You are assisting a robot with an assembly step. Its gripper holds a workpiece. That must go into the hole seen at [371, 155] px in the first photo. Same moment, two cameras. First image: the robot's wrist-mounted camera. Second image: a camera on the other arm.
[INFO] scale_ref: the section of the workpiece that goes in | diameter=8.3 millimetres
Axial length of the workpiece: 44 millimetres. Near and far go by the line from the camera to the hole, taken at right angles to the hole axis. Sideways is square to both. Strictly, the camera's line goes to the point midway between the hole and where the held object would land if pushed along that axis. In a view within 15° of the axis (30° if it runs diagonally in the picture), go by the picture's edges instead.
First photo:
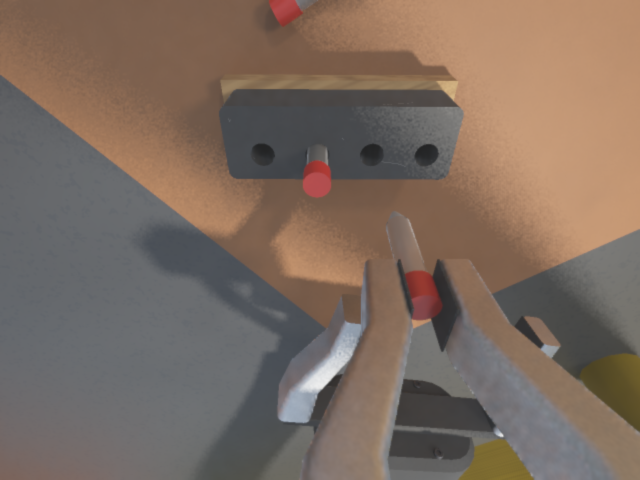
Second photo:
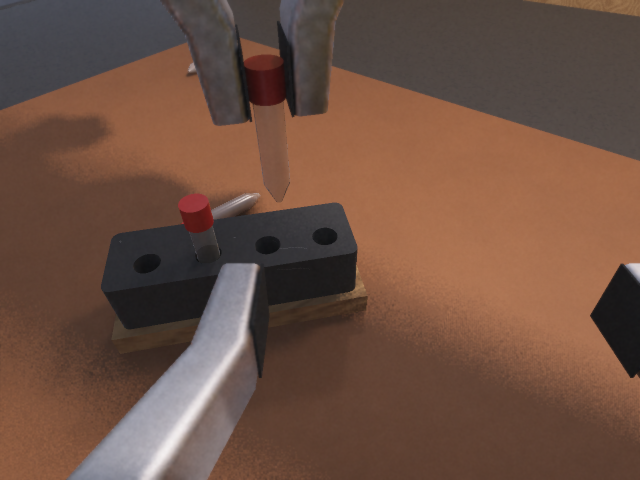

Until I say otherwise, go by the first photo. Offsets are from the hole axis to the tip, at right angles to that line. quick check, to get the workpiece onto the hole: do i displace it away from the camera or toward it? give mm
toward the camera, 10.9 mm
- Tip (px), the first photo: (394, 213)
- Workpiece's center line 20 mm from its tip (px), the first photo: (404, 249)
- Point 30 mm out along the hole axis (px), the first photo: (382, 193)
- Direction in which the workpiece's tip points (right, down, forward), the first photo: [0.00, -0.62, 0.78]
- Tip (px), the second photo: (279, 200)
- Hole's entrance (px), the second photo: (267, 244)
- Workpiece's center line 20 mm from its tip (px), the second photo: (272, 146)
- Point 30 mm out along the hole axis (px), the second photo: (258, 181)
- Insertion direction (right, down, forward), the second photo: [0.02, 0.72, 0.70]
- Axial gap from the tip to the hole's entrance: 28.2 mm
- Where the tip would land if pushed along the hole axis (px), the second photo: (285, 260)
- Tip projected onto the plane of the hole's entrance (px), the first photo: (383, 176)
